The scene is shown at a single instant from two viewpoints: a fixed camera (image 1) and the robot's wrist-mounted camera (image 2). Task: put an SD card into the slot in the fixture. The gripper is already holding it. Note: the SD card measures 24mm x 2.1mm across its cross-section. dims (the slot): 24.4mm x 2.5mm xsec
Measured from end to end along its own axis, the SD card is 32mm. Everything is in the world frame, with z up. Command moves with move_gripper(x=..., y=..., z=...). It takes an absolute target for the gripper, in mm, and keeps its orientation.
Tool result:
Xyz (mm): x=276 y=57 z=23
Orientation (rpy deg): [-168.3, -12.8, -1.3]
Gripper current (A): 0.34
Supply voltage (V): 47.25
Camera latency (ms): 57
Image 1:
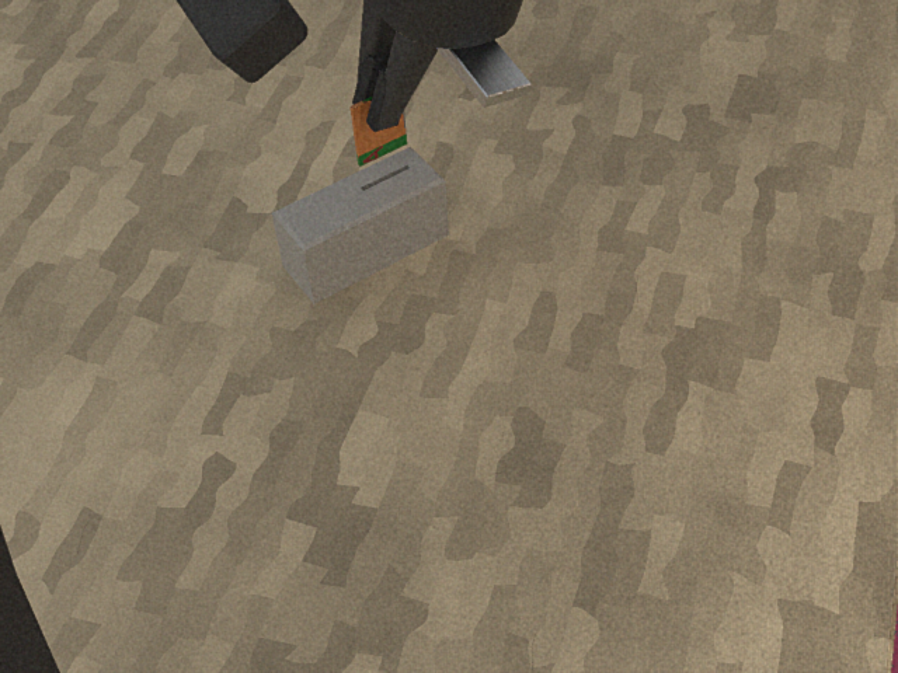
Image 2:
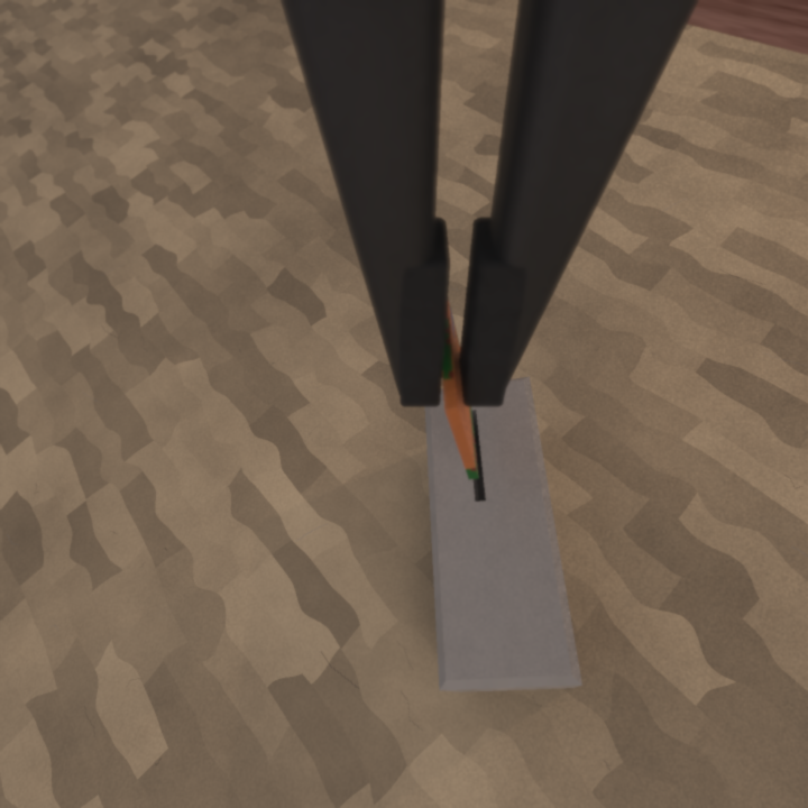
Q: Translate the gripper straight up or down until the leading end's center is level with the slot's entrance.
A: move_gripper(x=276, y=57, z=9)
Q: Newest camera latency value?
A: 57 ms
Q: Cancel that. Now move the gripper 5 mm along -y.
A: move_gripper(x=276, y=52, z=23)
